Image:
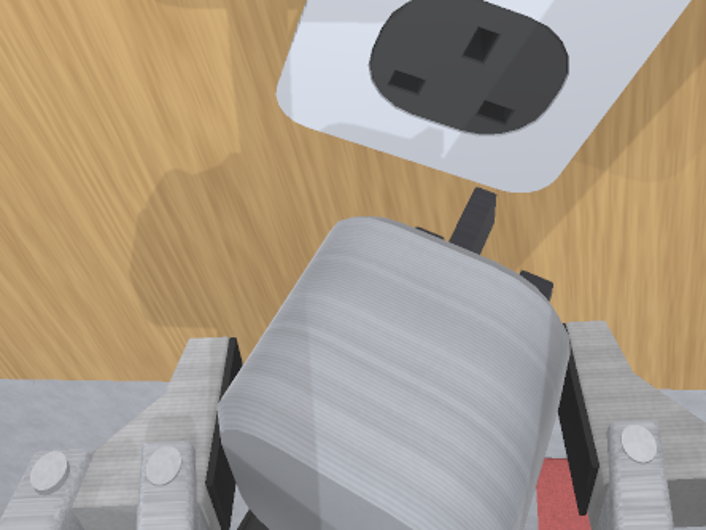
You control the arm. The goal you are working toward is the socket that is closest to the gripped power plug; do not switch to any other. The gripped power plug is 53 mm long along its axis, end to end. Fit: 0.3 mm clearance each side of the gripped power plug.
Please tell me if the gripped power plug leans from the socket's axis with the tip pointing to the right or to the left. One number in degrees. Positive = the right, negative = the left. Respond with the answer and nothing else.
21
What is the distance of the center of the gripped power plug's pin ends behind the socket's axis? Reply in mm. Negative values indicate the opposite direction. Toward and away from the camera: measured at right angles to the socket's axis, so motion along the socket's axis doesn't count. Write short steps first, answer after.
Tip at (484, 227), socket at (467, 69)
Gap along the axis ≈ 35.4 mm
Pushed straight in, it lands at (483, 95)
Its miss has a component of 25.4 px away from the viewer
Scale that way ≈ 3.31 px/mm
Offset = 25.4 / 3.31 = 7.7 mm
So: 7.7
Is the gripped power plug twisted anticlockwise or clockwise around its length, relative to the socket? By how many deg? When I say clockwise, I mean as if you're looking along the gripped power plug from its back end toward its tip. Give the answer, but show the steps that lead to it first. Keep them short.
Across its tip, its midline runs from (416, 200) to (558, 257)
Matched to the socket, that would run from (420, 185) to (550, 271)
So it's rolled about 21° anticlockwise
So: Anticlockwise, 21 degrees
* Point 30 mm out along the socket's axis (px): (465, 176)
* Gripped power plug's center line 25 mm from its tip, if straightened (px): (485, 362)
